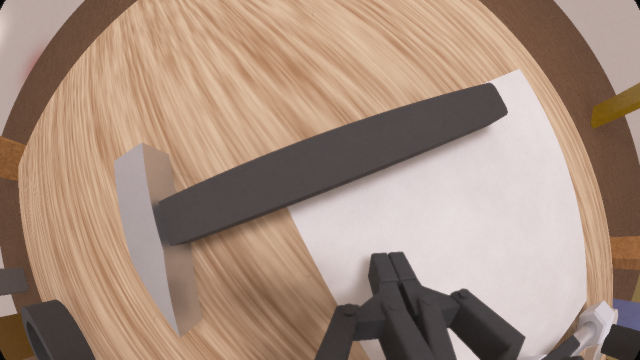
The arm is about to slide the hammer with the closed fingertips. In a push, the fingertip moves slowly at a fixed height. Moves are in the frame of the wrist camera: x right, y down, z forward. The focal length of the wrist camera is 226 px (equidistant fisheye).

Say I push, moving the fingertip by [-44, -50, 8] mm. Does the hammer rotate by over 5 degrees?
Yes

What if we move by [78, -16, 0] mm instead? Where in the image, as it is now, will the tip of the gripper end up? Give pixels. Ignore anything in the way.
[508, 220]

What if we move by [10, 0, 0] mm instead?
[404, 263]

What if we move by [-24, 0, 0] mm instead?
[334, 267]

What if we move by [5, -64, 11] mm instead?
[391, 130]

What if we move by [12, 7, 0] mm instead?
[407, 275]
